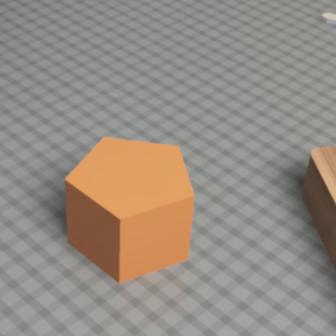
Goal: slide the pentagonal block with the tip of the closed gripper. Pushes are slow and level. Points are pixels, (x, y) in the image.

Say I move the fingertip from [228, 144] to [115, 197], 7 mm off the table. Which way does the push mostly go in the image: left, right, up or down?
left

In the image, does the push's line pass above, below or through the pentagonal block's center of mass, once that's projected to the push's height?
Above it

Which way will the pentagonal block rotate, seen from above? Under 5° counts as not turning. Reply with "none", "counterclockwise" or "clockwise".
counterclockwise
